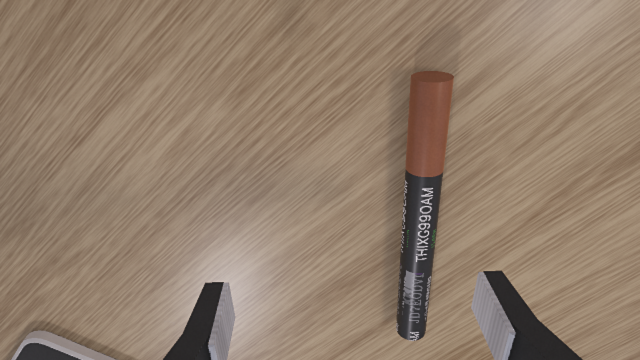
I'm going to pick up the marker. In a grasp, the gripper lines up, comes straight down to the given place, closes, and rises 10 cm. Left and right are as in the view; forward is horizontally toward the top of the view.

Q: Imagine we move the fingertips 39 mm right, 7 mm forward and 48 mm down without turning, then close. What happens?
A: The fingers miss it, and close on air.

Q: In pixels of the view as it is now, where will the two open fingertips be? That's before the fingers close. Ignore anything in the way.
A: (342, 201) and (530, 194)

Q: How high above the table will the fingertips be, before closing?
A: 19 mm

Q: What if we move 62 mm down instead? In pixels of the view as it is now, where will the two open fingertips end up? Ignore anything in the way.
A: (254, 199) and (427, 192)

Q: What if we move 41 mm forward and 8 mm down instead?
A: (222, 176) and (489, 166)
